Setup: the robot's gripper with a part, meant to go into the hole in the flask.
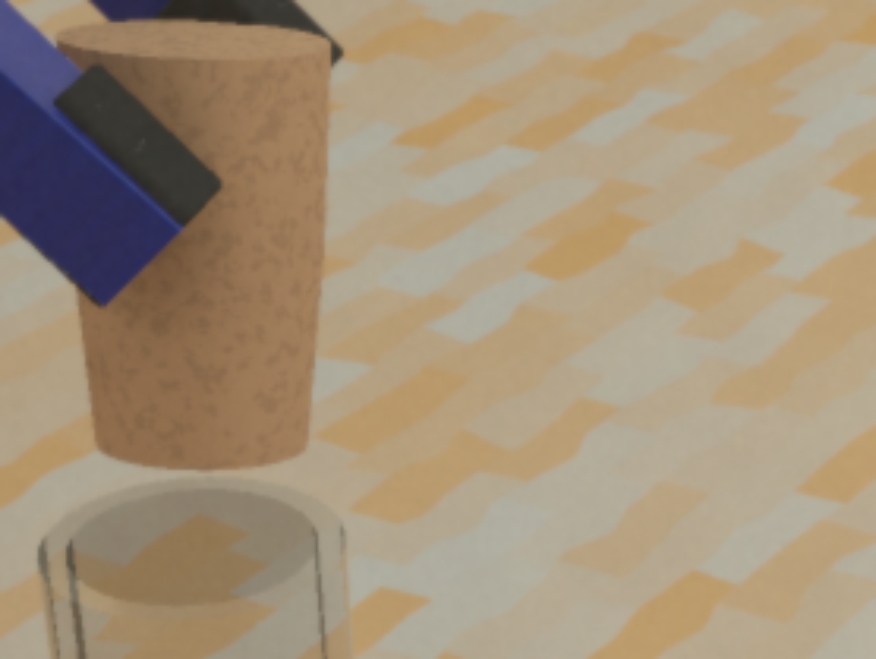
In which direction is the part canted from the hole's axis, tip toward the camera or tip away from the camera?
toward
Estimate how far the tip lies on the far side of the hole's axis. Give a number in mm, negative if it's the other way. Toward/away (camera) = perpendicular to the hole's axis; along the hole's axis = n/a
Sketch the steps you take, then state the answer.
Tip at [202, 443], hole at [192, 545]
Gap along the axis ≈ 9.4 mm
Pushed straight in, it lands at [210, 520]
Its miss has a component of 23.3 px away from the camera
Scale that way ≈ 4.33 px/mm
Offset = 23.3 / 4.33 = 5.4 mm
Answer: 5.4
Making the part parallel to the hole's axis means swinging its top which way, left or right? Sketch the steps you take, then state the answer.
Tip at [202, 443]
30 mm back along its center line: [197, 163]
If it were straight, that would be at [177, 179]
The difference has a component of 21.9 px right
At about 9.93 px/mm, that's 21.9 / 9.93 = 2.2 mm
Its top leans asin(2.2 / 30) = 4° that way, so its tip points left
Answer: left
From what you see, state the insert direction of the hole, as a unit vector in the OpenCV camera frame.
[-0.04, 0.85, 0.52]
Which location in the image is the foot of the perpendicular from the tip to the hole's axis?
[184, 467]
